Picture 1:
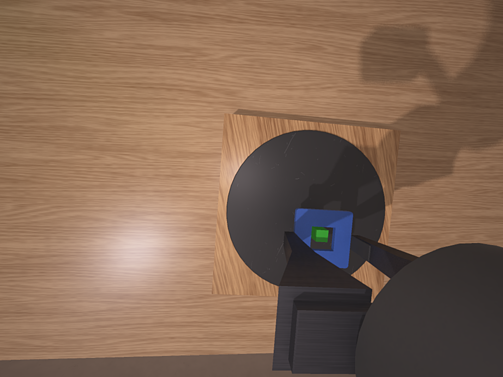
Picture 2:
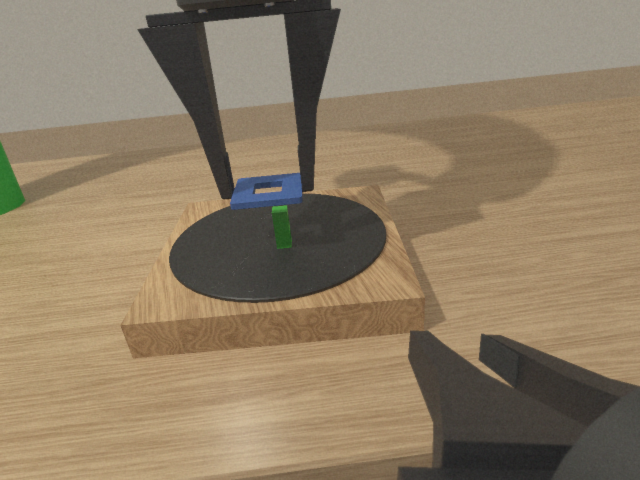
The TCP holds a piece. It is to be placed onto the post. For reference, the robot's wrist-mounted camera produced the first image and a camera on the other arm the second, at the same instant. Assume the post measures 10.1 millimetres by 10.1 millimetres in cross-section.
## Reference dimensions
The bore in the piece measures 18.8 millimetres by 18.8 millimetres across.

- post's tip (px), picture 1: (322, 236)
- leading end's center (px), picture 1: (320, 237)
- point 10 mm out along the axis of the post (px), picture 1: (326, 239)
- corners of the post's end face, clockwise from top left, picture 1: (316, 229), (328, 230), (327, 242), (315, 241)
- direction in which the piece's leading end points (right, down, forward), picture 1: [-0.07, -0.06, 1.00]
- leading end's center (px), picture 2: (268, 193)
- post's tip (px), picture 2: (279, 209)
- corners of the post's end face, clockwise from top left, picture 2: (272, 206), (287, 205), (286, 211), (271, 212)
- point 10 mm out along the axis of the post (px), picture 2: (277, 195)
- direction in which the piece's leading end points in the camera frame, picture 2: [0.09, 0.88, 0.48]
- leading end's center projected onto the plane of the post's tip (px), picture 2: (271, 208)
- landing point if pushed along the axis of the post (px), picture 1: (315, 233)
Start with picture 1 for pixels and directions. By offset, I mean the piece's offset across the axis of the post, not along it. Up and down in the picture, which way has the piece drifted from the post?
Up
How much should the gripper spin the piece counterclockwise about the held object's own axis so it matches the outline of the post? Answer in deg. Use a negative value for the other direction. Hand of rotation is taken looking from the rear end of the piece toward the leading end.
-0.4
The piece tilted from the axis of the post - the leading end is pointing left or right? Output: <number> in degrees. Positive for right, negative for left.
0.0
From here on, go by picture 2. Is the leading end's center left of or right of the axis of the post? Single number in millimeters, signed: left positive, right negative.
6
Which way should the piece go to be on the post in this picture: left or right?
right
